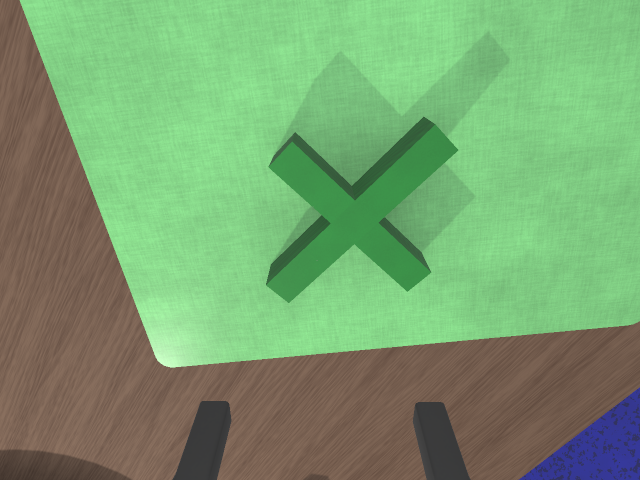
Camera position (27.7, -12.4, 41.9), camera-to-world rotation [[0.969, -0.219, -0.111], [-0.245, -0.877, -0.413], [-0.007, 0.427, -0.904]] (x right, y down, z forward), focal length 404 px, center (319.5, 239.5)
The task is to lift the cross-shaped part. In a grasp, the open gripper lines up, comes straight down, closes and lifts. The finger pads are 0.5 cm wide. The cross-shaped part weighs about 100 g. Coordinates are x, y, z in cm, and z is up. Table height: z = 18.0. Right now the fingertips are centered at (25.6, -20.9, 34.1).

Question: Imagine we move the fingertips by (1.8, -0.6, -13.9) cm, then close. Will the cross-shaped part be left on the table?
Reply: No.

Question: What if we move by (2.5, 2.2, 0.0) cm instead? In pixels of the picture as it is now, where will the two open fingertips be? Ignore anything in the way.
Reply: (299, 326) and (505, 327)
